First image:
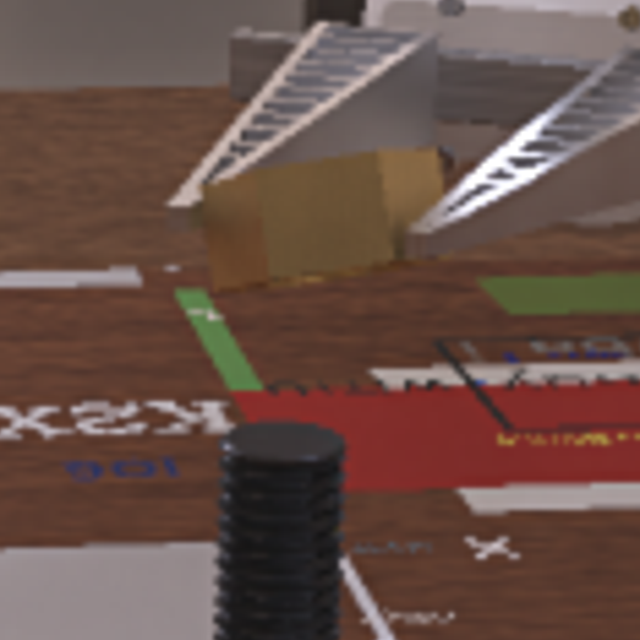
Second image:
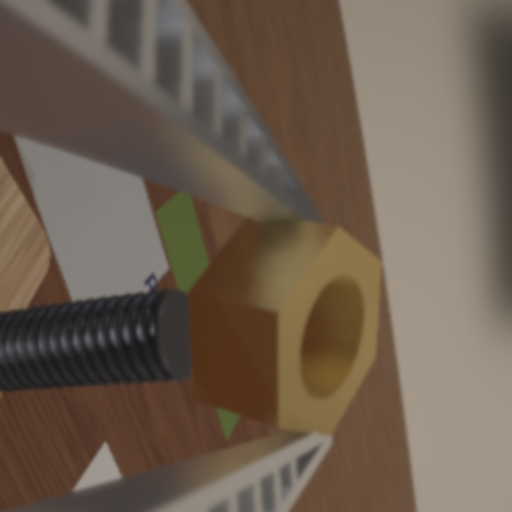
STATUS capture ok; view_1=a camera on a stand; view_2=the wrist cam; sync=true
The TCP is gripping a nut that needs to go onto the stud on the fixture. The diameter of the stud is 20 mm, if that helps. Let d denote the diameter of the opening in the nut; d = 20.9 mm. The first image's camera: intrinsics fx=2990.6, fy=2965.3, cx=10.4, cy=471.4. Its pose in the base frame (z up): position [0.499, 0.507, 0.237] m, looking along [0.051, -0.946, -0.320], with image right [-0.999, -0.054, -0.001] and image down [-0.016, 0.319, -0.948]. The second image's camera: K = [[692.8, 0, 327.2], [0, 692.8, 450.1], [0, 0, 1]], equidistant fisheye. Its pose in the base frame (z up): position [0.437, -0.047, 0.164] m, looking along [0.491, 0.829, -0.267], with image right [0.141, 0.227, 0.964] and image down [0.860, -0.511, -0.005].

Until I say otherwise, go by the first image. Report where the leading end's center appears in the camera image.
(333, 276)
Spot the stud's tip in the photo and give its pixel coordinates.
(283, 438)
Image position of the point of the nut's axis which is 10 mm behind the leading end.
(323, 212)
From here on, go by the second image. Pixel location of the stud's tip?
(182, 334)
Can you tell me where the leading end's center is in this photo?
(249, 317)
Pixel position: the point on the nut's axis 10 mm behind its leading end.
(297, 328)
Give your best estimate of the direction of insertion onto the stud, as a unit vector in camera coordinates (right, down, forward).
[-0.96, 0.01, 0.27]
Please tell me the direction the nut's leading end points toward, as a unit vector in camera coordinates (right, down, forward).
[-0.86, -0.29, 0.42]
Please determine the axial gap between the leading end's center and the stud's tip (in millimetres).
22
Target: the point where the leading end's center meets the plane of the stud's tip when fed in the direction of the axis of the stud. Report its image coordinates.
(141, 326)
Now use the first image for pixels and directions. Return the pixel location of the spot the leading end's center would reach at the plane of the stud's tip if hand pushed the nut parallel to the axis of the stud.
(328, 410)
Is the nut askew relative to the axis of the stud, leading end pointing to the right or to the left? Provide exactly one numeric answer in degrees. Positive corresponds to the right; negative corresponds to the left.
10
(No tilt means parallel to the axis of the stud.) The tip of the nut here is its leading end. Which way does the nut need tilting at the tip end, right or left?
Left
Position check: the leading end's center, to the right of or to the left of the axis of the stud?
right
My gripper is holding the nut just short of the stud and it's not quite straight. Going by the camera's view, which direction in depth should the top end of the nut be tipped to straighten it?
Toward the camera
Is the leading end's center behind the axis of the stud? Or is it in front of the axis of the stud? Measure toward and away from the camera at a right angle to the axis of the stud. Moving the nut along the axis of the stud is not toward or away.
behind
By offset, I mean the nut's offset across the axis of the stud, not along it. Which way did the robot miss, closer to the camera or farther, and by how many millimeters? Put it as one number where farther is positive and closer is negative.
+15 mm
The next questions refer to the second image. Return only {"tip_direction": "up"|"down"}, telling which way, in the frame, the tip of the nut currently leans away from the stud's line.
{"tip_direction": "up"}
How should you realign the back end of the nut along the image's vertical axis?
Tilt it up
